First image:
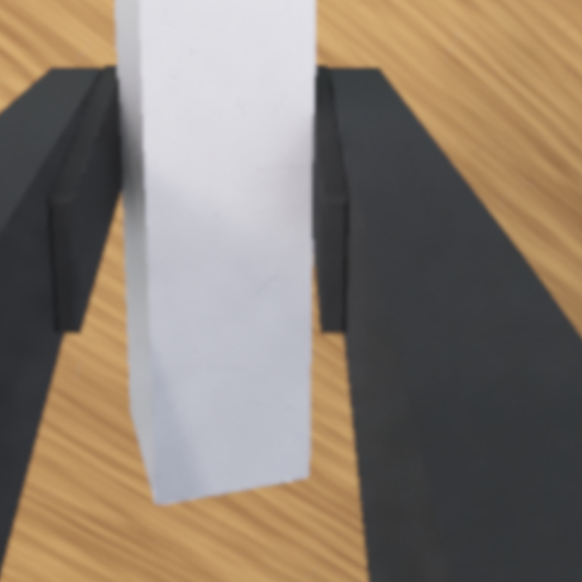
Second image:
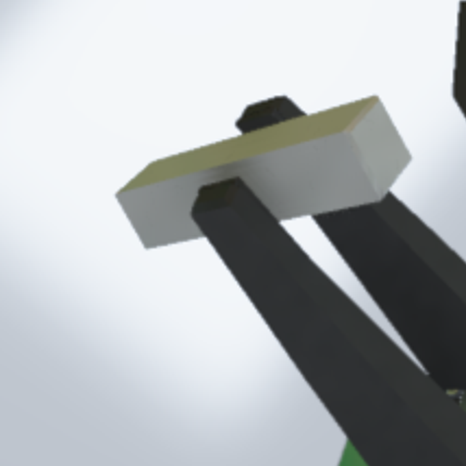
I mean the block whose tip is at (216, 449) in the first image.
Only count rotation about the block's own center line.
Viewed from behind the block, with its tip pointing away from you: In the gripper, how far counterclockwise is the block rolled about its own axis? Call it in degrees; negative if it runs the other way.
15
